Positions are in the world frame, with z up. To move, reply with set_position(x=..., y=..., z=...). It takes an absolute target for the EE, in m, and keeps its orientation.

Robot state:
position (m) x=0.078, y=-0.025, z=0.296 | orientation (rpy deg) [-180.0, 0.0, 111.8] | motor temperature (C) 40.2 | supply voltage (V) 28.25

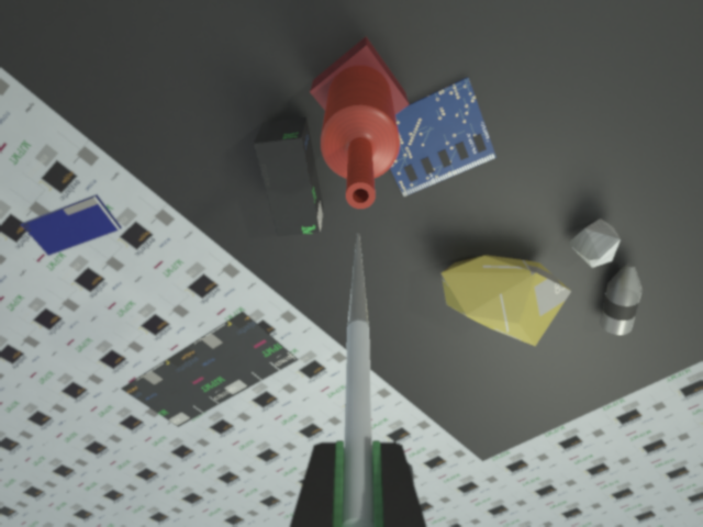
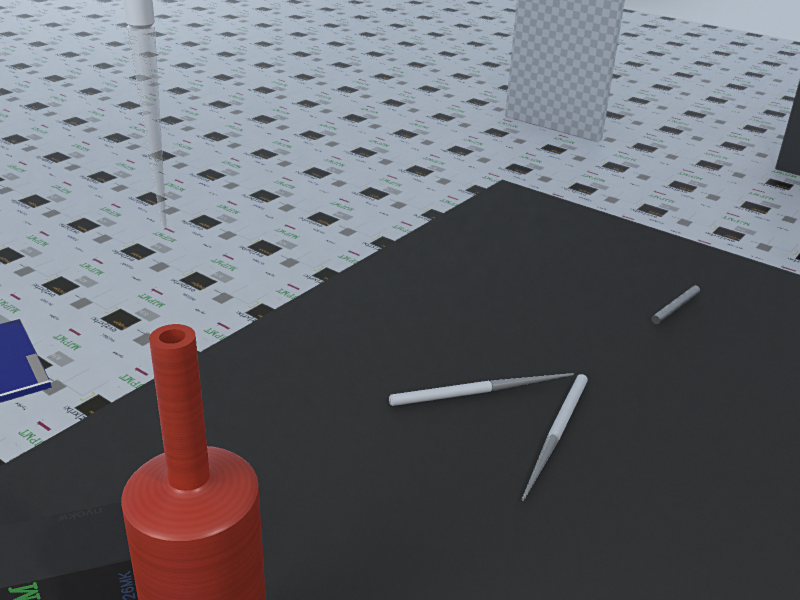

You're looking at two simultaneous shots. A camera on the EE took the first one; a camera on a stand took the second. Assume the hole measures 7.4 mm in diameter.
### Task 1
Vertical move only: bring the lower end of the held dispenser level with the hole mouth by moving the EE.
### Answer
set_position(x=0.078, y=-0.025, z=0.262)
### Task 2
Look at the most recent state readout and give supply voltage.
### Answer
28.25 V
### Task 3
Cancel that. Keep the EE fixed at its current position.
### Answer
set_position(x=0.078, y=-0.025, z=0.296)
